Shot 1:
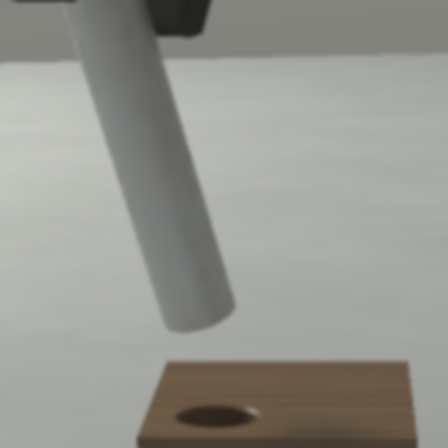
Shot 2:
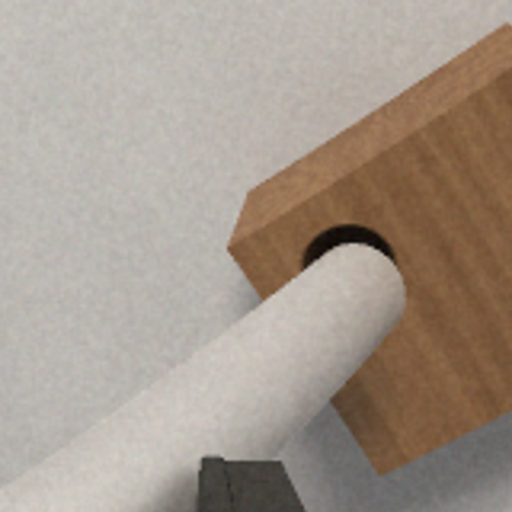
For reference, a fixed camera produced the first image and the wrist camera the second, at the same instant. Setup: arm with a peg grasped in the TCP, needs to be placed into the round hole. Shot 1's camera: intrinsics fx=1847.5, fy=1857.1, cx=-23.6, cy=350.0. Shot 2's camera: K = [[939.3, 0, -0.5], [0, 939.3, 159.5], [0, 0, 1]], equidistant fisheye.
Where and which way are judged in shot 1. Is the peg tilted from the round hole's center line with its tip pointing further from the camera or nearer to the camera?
Further
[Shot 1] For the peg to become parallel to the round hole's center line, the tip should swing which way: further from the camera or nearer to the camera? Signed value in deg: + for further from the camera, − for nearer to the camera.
-14
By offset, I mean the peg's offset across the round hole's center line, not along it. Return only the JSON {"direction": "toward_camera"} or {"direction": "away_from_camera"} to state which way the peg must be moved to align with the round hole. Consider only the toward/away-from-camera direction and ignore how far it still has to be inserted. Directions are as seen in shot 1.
{"direction": "toward_camera"}
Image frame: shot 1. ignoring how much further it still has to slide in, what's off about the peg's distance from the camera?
it's too far
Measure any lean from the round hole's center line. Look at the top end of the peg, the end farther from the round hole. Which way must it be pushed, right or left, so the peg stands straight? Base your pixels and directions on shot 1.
Right
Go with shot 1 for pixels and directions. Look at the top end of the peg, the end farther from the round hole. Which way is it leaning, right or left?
Left
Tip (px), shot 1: [199, 313]
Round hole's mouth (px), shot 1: [217, 416]
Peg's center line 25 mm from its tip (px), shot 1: [166, 205]
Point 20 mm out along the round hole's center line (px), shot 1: [215, 320]
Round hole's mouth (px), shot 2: [348, 272]
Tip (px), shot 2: [357, 292]
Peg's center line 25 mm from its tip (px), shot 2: [289, 356]
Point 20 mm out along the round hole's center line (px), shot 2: [345, 322]
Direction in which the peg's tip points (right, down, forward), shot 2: [0.66, -0.21, 0.72]
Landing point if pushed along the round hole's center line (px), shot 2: [358, 243]
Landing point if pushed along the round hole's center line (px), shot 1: [201, 410]
